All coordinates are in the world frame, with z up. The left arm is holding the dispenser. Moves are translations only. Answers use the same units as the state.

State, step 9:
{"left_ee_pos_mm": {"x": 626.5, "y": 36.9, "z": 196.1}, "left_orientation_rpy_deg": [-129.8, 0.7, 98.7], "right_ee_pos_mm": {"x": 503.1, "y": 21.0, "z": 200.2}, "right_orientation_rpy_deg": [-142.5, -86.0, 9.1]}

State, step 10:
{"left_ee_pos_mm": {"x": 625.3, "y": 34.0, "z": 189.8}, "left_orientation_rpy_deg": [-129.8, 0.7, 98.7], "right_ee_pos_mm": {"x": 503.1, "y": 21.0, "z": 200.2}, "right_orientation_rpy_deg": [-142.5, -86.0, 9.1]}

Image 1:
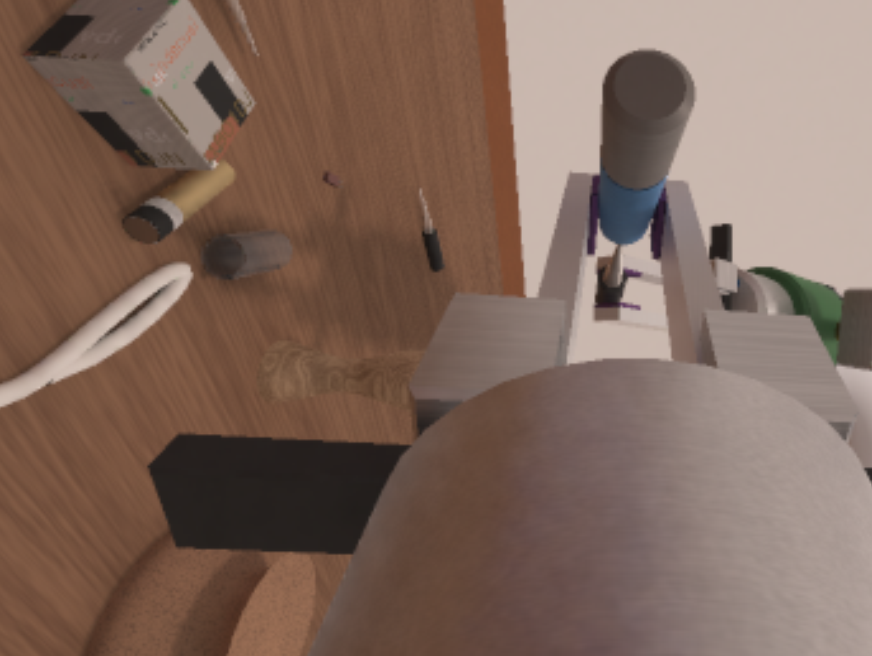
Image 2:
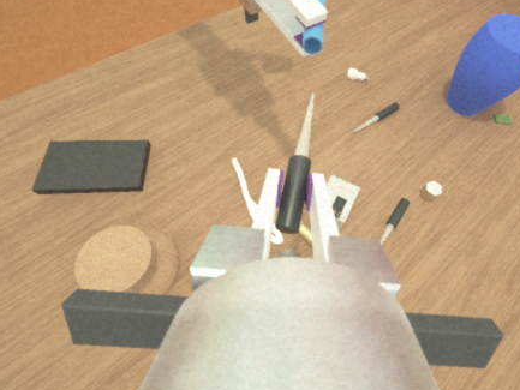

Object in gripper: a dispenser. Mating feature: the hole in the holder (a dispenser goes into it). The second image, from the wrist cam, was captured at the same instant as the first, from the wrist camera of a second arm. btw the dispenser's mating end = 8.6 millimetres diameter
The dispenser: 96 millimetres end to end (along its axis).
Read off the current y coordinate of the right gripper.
21.0
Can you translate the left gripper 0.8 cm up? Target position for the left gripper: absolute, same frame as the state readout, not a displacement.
{"x": 625.3, "y": 34.0, "z": 197.8}
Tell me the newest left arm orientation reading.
[-129.8, 0.7, 98.7]
